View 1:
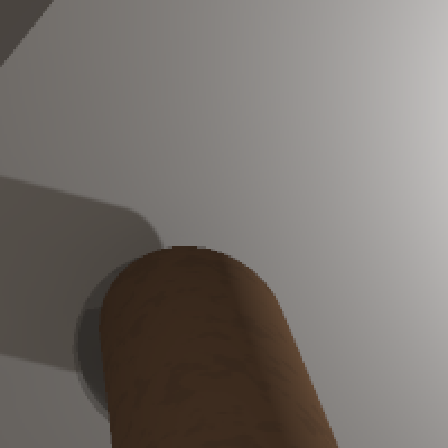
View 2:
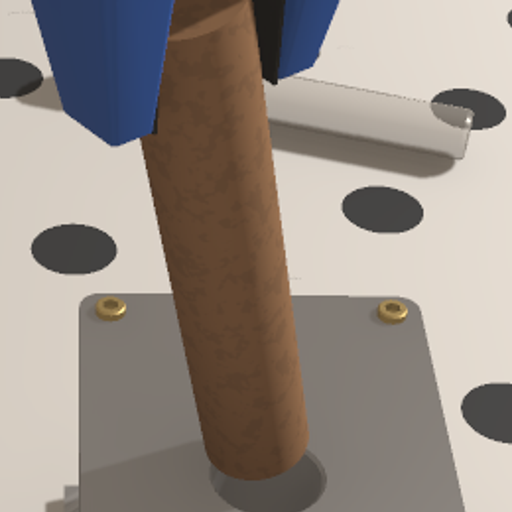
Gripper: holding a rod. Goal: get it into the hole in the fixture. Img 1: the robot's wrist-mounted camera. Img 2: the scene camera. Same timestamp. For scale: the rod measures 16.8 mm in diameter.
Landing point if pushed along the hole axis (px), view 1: [172, 311]
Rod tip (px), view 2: [256, 438]
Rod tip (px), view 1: [192, 334]
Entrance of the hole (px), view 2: [268, 475]
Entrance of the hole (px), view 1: [170, 347]
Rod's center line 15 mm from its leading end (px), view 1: [210, 404]
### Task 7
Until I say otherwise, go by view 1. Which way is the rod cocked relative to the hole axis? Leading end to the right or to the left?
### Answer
Right
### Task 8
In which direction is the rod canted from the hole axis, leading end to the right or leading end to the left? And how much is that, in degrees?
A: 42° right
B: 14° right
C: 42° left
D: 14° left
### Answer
B
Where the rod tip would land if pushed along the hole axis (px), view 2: [253, 463]
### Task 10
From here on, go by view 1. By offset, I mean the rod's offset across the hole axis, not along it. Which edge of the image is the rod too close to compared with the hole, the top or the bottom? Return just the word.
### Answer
top
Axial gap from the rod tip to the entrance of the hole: 5.5 mm
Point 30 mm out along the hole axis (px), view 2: [284, 328]
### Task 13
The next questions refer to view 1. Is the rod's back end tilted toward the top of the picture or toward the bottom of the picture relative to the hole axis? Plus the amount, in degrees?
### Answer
0°
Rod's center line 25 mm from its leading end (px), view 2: [238, 333]
